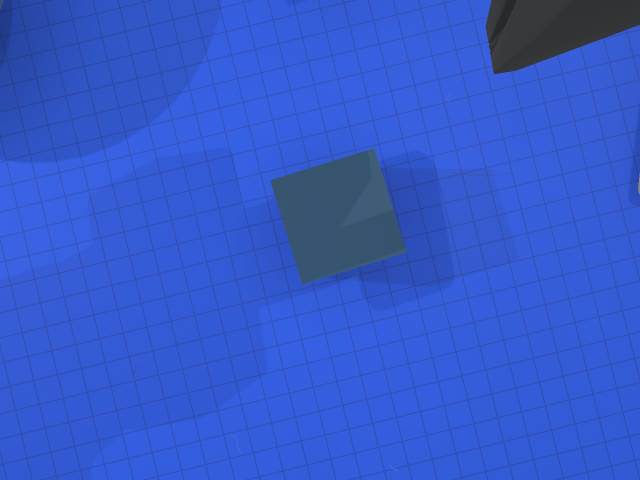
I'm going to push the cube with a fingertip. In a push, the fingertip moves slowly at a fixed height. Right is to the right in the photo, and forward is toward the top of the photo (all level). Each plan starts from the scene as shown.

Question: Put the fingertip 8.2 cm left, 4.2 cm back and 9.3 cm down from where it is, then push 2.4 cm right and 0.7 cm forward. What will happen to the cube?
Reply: It slides, and turns clockwise by about 10° (seen from above).

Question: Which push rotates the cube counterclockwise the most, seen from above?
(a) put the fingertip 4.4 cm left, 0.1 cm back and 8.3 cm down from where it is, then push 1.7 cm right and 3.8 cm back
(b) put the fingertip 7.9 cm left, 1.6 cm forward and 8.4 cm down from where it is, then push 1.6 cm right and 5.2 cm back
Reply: (b)

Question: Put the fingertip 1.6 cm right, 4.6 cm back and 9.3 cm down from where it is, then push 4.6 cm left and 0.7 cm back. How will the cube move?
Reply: It slides, and turns clockwise by about 15° (seen from above).

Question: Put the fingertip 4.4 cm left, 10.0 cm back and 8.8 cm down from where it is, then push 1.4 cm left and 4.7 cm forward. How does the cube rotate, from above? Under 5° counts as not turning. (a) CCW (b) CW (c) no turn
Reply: b
